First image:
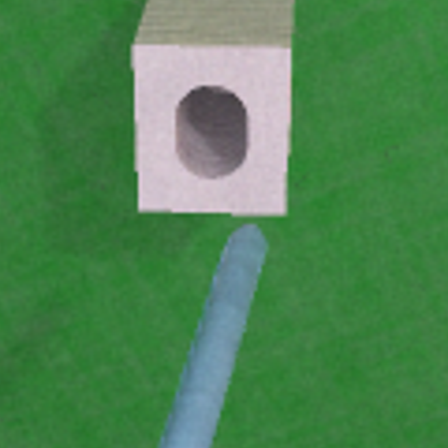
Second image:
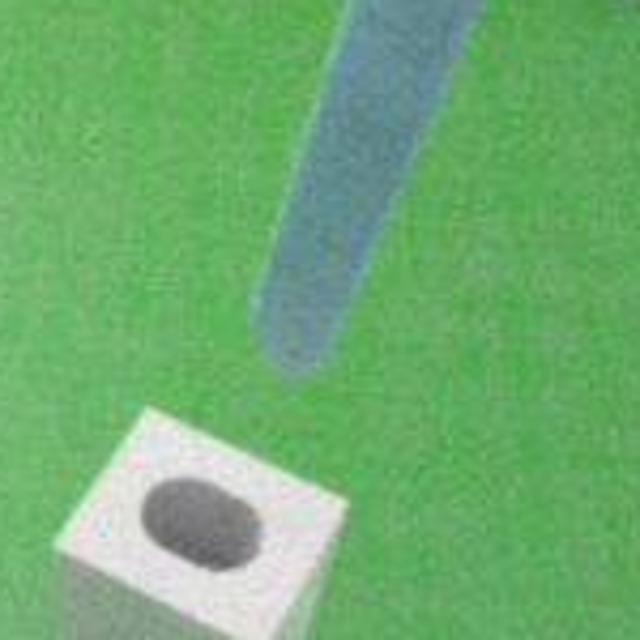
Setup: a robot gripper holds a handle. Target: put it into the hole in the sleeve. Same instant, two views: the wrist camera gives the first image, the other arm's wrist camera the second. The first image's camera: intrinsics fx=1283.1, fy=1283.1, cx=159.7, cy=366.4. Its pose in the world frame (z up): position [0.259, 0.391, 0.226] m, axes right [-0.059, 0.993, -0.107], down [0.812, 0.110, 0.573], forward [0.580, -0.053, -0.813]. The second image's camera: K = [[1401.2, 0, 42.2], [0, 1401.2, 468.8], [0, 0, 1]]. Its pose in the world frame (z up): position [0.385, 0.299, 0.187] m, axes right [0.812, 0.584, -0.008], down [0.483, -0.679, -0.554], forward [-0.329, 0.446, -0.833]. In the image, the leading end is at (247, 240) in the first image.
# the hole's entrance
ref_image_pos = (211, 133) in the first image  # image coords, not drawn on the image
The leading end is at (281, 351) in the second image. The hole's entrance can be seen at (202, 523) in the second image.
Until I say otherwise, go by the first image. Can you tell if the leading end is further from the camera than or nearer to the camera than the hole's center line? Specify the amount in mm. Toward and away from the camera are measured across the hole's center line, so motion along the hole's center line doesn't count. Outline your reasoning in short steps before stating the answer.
The first image: leading end at (247, 240), hole at (211, 133)
The second image: leading end at (281, 351), hole at (202, 523)
Let g be the gap along the axis, d the offset away from the first image's camera, and s the offset to the right in the first image
s ≈ 7.6 mm
In the first image it looks 13.9 mm out along the axis: 0.42 g + 0.9 d - 0.04 s = 13.9
In the second image it looks 20.0 mm out along the axis: 0.53 g - 0.37 d + 0.76 s = 20.0
Solving: g = 28.6 mm, d = 2.5 mm
So: further, 2.5 mm
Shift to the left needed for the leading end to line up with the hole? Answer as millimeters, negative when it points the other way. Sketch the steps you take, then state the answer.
Leading end at (247, 240), hole at (211, 133)
Gap along the axis ≈ 28.6 mm
Pushed straight in, it lands at (256, 152)
Its miss has a component of 47.3 px to the right
Scale that way ≈ 6.25 px/mm
Offset = 47.3 / 6.25 = 7.6 mm
So: 7.6
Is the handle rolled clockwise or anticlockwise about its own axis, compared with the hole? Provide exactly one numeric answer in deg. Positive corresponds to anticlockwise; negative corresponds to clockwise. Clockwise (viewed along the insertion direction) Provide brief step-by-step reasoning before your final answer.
Across its leading end, its midline runs from (236, 235) to (258, 244)
Matched to the hole, that would run from (235, 239) to (258, 241)
So it's rolled about 19° clockwise
So: -19
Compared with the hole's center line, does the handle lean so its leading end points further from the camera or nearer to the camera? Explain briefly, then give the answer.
If it were straight, the handle would be seen about 30° from end-on
It's seen about 37° from end-on
Its back end leans 37 - 30 = 7° further from the camera, so its leading end points nearer to the camera
So: nearer
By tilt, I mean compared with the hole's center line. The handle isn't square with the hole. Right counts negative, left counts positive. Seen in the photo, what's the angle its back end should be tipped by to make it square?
-6°
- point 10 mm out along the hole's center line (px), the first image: (206, 160)
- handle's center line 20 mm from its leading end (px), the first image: (220, 328)
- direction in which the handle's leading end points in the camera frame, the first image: [0.23, -0.65, 0.72]
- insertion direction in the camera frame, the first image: [0.11, -0.57, 0.81]
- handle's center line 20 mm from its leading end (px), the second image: (318, 251)
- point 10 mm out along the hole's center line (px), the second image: (209, 479)
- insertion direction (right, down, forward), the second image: [0.01, 0.55, 0.83]
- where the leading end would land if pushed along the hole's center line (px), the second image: (251, 492)
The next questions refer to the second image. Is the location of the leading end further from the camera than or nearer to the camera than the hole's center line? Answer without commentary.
further
